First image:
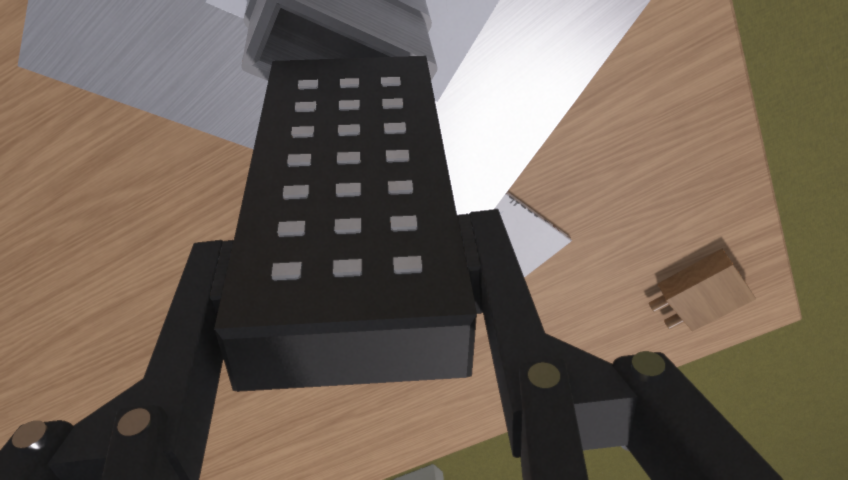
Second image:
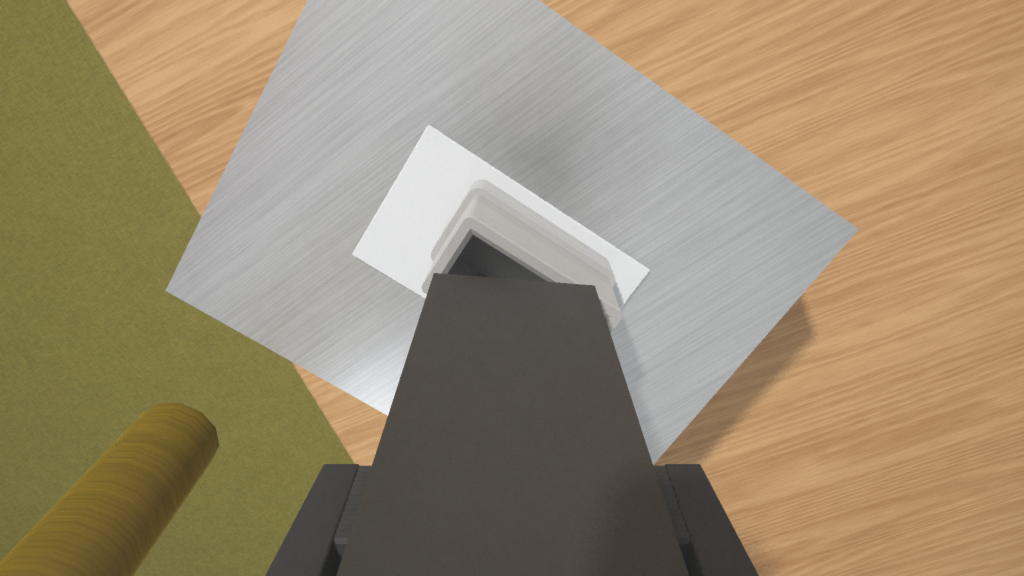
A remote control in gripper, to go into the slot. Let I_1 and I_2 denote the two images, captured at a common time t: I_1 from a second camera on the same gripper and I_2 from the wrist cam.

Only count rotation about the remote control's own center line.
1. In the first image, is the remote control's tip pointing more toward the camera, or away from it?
away
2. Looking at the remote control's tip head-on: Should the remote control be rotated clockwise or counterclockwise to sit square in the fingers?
clockwise
